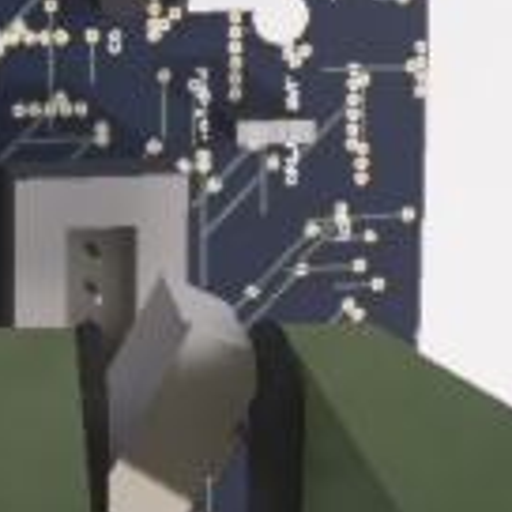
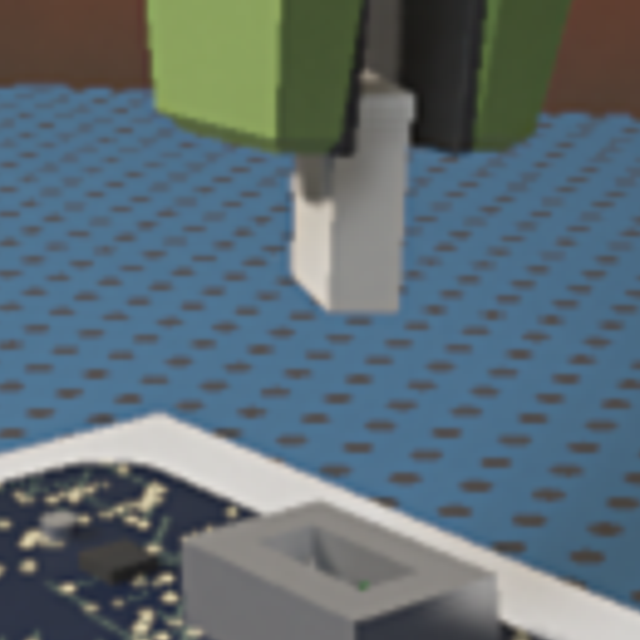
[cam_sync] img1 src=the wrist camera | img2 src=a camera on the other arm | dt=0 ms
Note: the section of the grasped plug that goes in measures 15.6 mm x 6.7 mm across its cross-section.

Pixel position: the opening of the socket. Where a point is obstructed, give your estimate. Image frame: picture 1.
[101, 303]

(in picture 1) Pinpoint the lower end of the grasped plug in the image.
[153, 361]

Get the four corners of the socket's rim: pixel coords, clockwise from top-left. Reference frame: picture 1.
[66, 228], [137, 225], [135, 376], [65, 379]

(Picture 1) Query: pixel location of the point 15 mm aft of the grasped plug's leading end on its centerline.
[173, 415]

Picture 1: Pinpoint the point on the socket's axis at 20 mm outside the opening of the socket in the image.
[138, 360]

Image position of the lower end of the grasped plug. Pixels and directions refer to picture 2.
[343, 293]

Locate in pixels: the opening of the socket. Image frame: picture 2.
[336, 556]

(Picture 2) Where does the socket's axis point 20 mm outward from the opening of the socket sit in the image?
[332, 357]

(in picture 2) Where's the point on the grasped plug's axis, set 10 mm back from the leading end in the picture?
[349, 189]

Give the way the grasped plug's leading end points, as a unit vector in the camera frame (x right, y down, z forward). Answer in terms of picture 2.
[-0.04, 0.99, 0.15]

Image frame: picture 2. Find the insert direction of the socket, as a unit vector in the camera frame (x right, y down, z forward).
[0.03, 0.98, 0.20]

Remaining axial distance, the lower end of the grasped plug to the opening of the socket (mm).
26.7 mm

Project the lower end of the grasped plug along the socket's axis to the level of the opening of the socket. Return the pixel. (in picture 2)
[348, 562]

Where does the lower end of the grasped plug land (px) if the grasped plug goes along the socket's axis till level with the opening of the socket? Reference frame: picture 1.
[102, 285]

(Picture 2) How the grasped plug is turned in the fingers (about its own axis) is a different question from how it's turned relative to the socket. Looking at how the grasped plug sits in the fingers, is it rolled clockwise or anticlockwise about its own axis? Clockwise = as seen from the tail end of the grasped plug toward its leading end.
Clockwise

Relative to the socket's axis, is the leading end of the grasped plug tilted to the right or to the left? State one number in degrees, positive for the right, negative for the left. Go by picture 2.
-4

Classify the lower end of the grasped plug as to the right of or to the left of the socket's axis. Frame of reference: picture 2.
Right

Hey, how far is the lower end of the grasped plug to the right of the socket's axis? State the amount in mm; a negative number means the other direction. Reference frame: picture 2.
1.1

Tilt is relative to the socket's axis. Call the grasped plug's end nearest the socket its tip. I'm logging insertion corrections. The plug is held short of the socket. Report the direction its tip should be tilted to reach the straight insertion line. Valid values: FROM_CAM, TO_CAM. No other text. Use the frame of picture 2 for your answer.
FROM_CAM

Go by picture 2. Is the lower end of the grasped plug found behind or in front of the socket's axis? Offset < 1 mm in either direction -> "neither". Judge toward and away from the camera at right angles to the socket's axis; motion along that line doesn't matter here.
In front

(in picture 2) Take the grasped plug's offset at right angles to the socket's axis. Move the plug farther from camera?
Yes

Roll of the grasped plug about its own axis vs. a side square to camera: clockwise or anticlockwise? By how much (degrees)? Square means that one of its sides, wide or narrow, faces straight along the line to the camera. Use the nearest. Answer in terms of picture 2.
13 degrees anticlockwise

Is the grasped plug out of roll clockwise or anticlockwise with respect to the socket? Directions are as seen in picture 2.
Clockwise

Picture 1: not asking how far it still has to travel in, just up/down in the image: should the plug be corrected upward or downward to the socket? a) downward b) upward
a

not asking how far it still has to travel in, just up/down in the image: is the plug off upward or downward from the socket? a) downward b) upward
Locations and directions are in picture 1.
b
